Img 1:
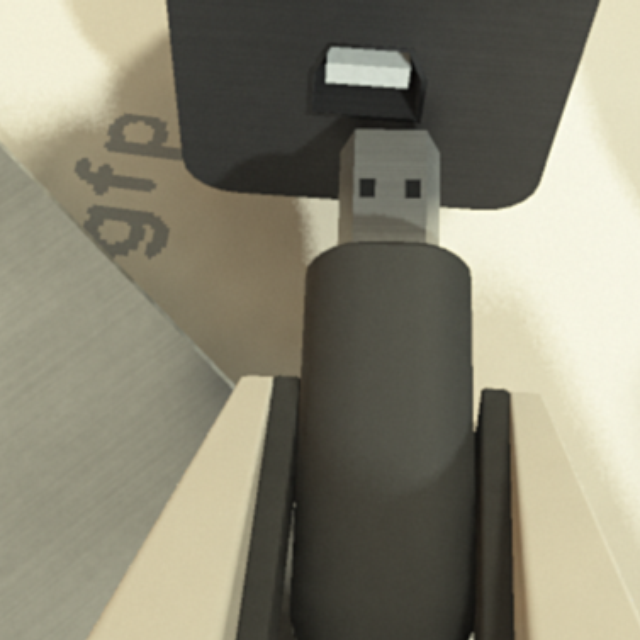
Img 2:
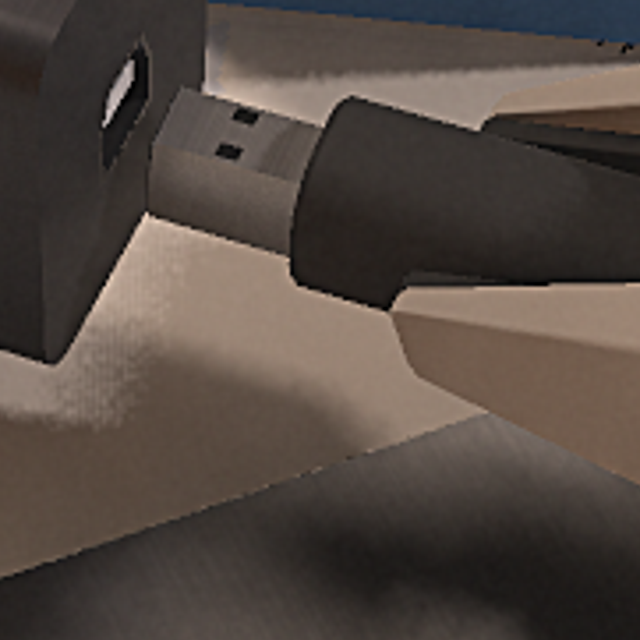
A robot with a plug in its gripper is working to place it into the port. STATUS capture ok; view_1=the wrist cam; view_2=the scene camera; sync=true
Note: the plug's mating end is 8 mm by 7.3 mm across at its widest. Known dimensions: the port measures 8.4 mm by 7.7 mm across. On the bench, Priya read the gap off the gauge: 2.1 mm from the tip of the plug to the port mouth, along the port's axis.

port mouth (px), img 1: (367, 83)
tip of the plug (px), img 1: (389, 155)
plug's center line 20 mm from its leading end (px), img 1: (386, 376)
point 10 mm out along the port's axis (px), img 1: (360, 189)
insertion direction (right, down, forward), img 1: [0.07, -0.90, 0.43]
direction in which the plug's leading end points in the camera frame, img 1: [0.04, -0.91, 0.41]
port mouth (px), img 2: (124, 102)
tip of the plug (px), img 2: (164, 145)
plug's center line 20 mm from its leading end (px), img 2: (420, 219)
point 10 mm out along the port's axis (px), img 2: (252, 140)
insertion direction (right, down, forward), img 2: [-0.90, -0.31, 0.30]
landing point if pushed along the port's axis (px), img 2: (138, 137)
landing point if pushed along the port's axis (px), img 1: (390, 134)

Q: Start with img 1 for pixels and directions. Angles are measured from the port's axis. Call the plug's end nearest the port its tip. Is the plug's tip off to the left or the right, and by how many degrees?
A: The left, 2°

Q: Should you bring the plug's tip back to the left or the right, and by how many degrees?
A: The right, 2°

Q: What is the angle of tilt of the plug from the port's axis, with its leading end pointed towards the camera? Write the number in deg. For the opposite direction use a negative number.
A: 1

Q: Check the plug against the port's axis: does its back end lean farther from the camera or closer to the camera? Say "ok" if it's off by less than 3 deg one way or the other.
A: ok

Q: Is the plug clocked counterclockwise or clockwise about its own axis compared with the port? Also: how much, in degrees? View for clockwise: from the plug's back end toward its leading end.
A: 3 deg counterclockwise

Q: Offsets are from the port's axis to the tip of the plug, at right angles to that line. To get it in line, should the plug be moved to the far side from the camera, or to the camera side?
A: To the camera side, 6.1 mm.

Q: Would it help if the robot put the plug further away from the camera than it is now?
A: No

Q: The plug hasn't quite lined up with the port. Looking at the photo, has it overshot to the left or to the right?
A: It has overshot to the right.
